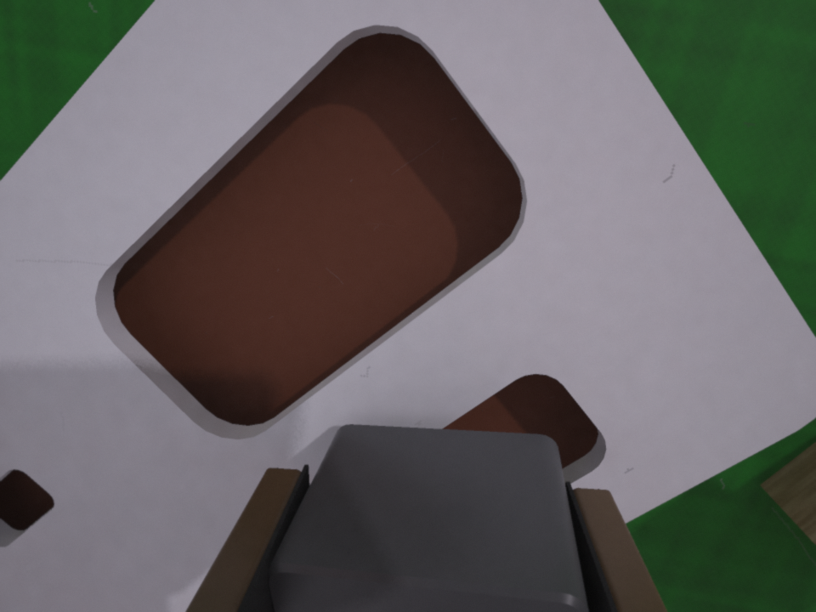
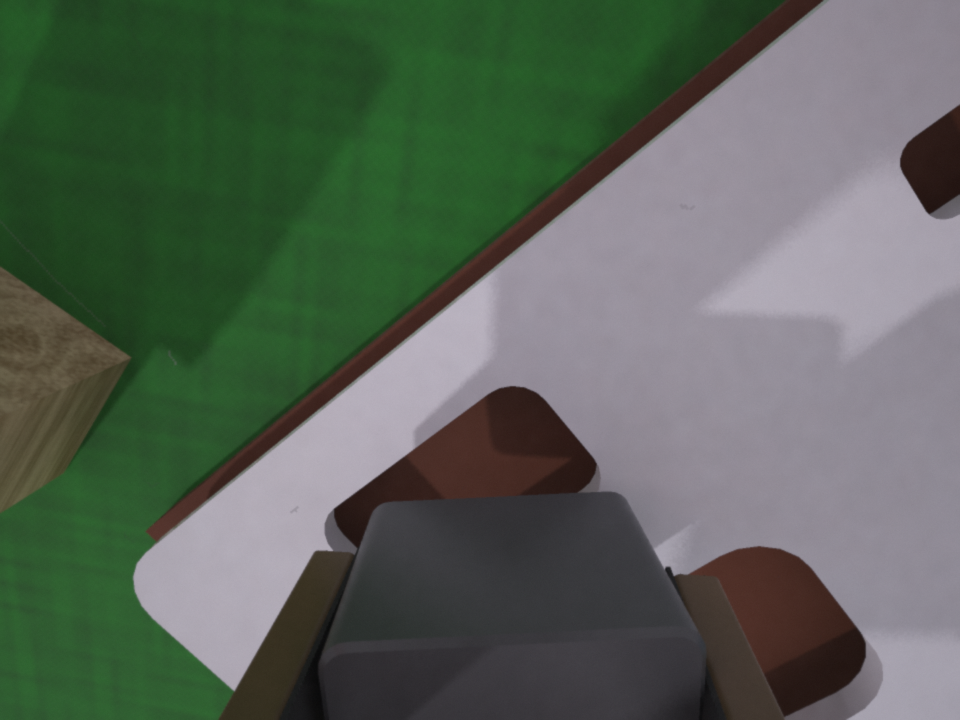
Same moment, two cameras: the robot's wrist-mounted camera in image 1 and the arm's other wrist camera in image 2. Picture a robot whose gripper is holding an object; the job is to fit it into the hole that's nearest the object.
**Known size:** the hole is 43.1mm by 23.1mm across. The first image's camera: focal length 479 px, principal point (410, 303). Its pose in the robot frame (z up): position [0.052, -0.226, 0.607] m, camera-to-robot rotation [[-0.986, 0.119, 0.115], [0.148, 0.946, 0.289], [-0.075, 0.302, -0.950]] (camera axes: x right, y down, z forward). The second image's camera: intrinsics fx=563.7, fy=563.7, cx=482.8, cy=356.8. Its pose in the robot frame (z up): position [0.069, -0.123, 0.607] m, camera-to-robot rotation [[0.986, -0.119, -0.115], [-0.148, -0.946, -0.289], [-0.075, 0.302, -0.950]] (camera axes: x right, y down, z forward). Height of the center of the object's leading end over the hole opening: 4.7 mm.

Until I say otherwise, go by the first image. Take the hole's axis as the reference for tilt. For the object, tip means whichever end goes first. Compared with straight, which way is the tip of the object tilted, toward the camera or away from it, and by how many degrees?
Toward the camera, 3.7°
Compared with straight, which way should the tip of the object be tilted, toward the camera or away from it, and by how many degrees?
Away from the camera, 3.7°
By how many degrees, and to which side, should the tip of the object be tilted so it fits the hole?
5.4° to the left
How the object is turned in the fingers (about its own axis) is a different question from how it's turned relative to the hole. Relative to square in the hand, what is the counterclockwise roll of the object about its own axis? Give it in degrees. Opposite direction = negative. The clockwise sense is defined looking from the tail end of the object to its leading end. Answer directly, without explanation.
4.1
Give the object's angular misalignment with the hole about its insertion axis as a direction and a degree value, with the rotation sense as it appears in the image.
clockwise 36.7 deg
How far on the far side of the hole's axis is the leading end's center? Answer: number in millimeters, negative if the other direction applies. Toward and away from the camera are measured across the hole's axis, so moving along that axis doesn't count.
-4.3
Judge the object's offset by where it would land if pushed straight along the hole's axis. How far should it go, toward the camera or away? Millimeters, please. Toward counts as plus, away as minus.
-4.3 mm
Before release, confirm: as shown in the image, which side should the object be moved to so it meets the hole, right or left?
Right
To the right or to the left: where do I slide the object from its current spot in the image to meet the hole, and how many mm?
To the right, 6.8 mm
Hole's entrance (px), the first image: (482, 471)
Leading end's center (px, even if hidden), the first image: (443, 469)
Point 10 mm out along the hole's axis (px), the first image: (486, 510)
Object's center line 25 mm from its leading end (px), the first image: (424, 604)
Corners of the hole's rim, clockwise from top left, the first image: (354, 487), (543, 361), (619, 455), (430, 565)
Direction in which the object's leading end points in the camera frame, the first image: [0.16, -0.37, 0.92]
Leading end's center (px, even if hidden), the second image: (501, 548)
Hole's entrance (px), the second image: (457, 506)
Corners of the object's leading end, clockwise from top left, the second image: (373, 504), (624, 492), (623, 590), (383, 602)
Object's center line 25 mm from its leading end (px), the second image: (512, 683)
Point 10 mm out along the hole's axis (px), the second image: (448, 547)
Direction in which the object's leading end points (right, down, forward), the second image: [-0.01, -0.23, 0.97]
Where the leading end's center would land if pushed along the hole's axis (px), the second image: (502, 529)
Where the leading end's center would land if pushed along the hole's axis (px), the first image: (444, 452)
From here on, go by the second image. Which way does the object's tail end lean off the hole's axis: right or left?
Right
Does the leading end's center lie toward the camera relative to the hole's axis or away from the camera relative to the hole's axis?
Away
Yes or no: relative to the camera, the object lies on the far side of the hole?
Yes
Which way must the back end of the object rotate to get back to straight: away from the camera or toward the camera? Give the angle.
Away from the camera, 4.7°
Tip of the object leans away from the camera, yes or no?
Yes
